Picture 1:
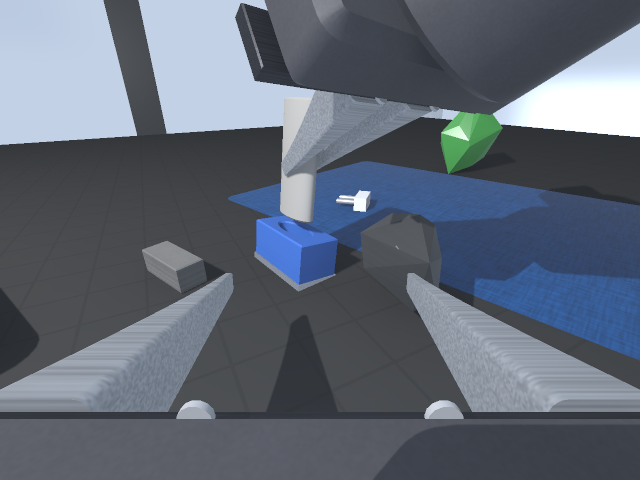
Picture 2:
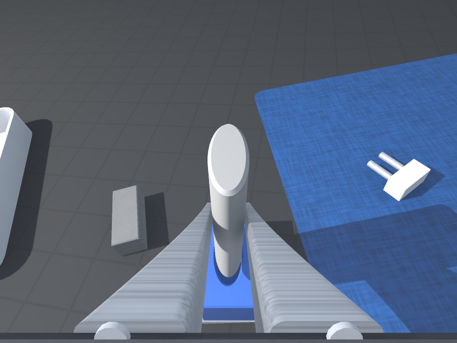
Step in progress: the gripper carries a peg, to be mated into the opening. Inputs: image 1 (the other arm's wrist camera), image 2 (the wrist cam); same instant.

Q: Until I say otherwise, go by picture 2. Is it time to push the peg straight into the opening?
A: Yes. It's lined up and straight, so push it straight in.
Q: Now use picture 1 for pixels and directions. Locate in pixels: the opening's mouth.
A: [295, 228]
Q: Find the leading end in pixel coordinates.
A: [295, 216]
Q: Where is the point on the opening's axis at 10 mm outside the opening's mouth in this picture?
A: [296, 213]
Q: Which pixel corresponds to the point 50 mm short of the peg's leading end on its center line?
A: [300, 134]
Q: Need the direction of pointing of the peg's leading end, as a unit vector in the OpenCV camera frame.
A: [-0.08, 0.93, 0.36]
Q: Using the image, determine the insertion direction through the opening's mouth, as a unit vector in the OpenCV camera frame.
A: [-0.08, 0.93, 0.36]
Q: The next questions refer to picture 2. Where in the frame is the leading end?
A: [228, 246]
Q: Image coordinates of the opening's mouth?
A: [228, 253]
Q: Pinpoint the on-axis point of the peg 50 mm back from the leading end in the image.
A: [228, 189]
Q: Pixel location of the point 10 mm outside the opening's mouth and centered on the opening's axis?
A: [228, 245]
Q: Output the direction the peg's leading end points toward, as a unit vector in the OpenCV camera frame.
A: [0.00, 0.63, 0.78]
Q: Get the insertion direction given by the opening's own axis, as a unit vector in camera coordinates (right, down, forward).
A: [0.00, 0.63, 0.78]
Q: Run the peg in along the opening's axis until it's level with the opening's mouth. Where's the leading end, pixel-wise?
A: [228, 253]
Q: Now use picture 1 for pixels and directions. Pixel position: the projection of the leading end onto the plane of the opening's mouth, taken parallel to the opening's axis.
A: [295, 228]
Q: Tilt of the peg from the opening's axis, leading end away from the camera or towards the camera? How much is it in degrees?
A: 0°
